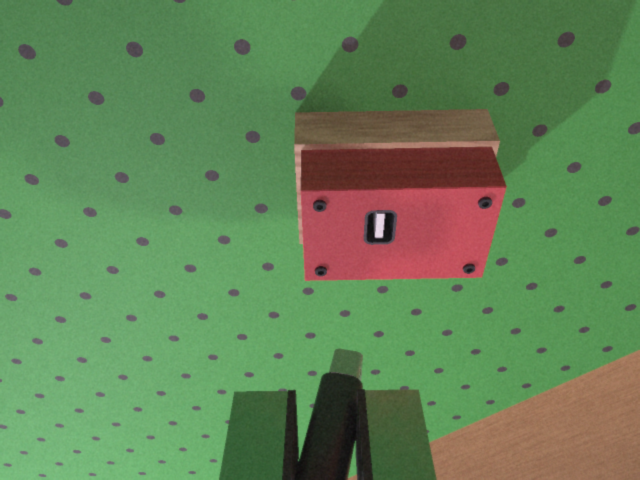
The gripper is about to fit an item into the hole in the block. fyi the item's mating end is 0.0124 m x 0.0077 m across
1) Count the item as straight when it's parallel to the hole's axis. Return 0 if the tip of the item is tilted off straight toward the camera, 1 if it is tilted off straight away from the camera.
1

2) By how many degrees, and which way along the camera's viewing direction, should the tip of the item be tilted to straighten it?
7.3° toward the camera

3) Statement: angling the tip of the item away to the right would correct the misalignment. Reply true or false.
false

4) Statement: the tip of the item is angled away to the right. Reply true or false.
true

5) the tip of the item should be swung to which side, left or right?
left

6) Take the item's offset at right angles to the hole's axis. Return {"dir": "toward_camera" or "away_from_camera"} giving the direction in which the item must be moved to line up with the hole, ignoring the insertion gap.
{"dir": "toward_camera"}

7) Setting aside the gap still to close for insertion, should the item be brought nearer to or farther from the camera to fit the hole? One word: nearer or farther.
nearer

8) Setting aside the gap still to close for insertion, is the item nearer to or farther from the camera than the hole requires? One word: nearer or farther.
farther

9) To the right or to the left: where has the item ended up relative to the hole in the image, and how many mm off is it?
To the left, 13 mm

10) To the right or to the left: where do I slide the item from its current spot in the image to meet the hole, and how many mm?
To the right, 13 mm
